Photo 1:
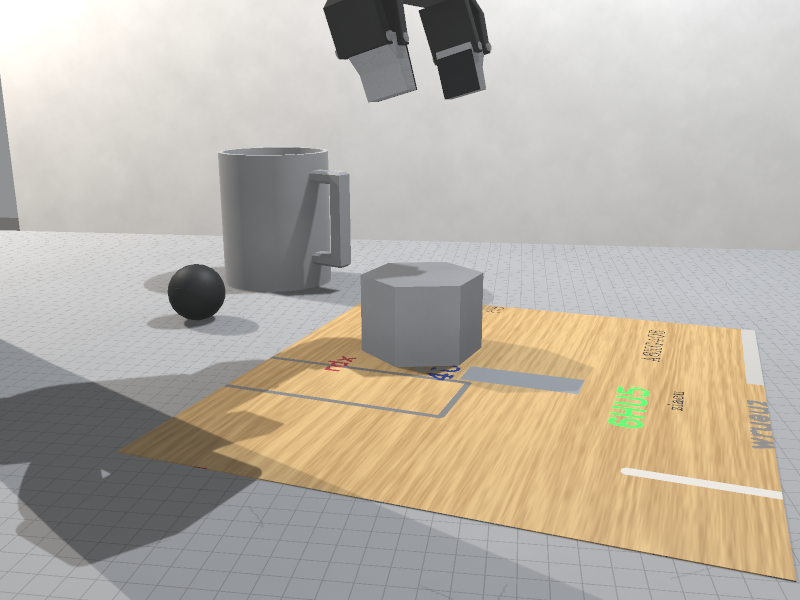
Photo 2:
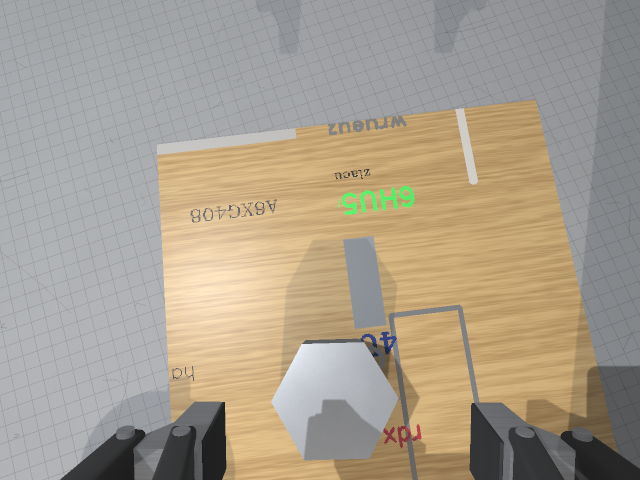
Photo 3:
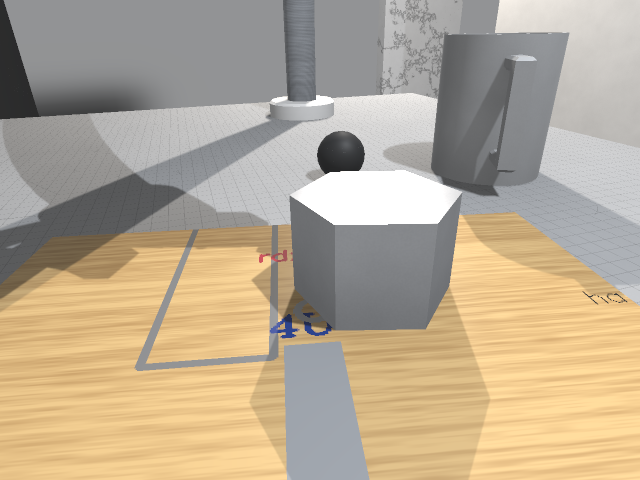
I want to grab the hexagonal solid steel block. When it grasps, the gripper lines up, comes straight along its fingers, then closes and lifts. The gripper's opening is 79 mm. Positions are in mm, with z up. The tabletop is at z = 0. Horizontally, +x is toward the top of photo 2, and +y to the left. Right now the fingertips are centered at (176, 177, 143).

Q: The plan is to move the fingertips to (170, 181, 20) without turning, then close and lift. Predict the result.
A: It's held firmly, and lifts cleanly.

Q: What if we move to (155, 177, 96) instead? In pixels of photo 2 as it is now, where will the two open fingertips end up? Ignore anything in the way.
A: (249, 459) and (436, 460)

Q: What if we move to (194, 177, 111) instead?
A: (246, 368) and (440, 369)

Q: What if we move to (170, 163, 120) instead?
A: (276, 436) and (488, 437)

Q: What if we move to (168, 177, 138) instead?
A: (228, 458) and (466, 459)
